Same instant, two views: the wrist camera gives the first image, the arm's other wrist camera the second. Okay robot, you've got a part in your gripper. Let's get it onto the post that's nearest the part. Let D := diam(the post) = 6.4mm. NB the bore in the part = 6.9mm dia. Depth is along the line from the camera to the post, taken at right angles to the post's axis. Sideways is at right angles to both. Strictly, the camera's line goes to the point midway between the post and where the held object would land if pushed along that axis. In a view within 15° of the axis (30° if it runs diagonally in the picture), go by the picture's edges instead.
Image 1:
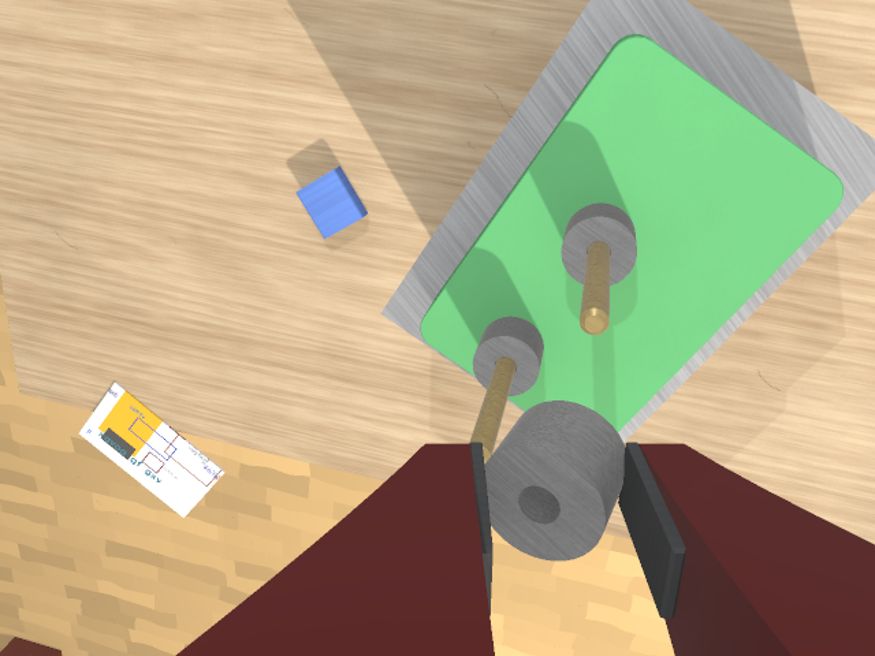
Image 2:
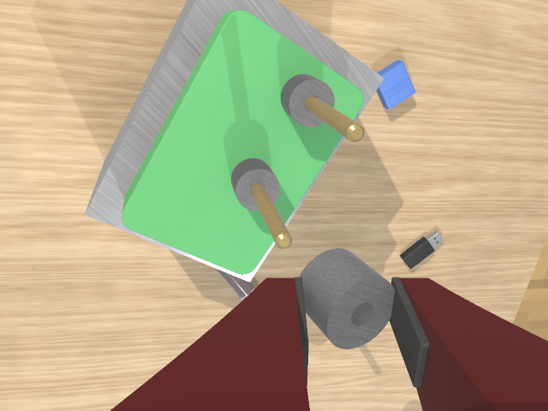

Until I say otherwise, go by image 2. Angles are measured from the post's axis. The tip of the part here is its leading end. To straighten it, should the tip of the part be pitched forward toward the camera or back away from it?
The tip should be pitched back away from the camera.

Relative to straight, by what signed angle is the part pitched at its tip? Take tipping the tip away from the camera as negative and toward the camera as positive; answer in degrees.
+6°

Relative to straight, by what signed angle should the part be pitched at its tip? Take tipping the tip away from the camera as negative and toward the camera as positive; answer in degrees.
-6°

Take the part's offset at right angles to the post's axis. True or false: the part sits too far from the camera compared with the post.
False

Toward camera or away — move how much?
6.5 mm away from the camera.

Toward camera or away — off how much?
6.5 mm toward the camera.

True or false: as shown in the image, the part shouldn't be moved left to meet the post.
False

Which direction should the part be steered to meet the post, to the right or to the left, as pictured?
It should be steered to the left.

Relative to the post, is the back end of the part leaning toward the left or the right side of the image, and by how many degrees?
Toward the right side, 12 degrees

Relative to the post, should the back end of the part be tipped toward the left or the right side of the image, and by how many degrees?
Toward the left side, 12 degrees
